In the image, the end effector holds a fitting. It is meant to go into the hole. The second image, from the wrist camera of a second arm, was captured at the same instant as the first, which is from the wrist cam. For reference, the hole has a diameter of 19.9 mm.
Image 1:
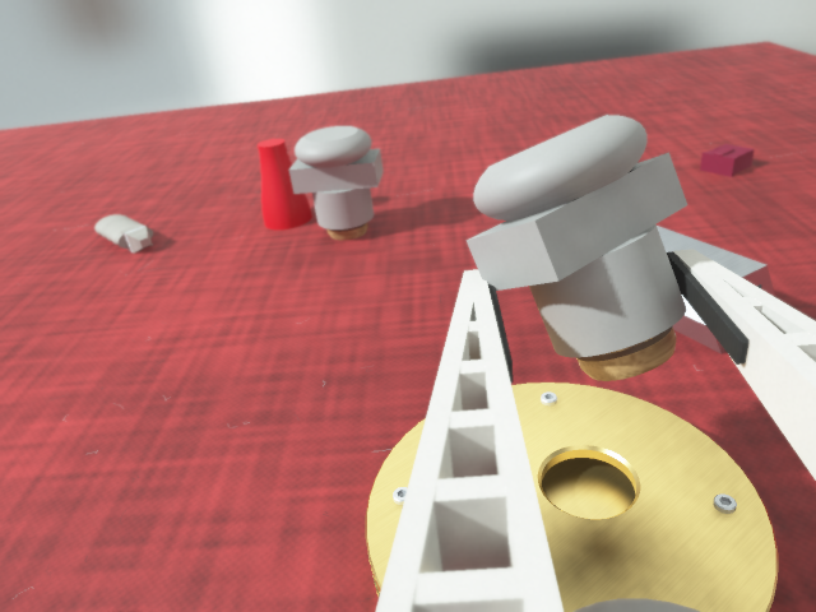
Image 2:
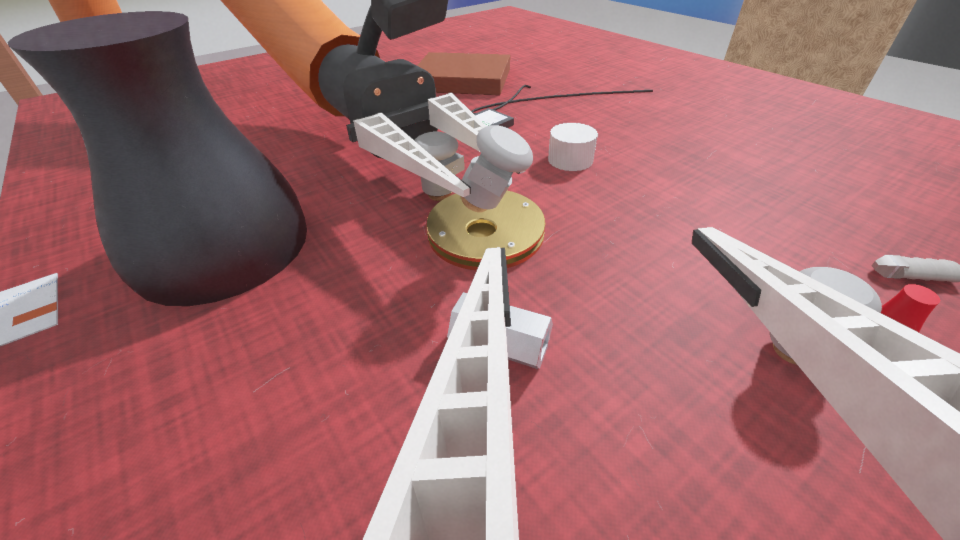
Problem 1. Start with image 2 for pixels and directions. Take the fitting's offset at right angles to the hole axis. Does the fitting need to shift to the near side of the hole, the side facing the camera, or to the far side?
far
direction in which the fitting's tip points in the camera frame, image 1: [0.40, 0.91, 0.14]
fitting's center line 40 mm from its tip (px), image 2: (504, 150)
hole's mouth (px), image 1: (587, 479)

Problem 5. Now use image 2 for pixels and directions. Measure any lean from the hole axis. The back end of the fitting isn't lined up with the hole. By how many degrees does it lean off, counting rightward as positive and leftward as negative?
+26°
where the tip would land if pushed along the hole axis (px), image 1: (622, 457)
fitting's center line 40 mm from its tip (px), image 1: (559, 175)
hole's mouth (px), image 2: (481, 227)
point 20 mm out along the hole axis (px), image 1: (591, 408)

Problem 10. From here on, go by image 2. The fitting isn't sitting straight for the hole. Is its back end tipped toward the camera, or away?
Toward
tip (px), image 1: (630, 361)
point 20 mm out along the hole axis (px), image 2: (480, 202)
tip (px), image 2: (474, 202)
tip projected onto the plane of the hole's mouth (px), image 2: (475, 236)
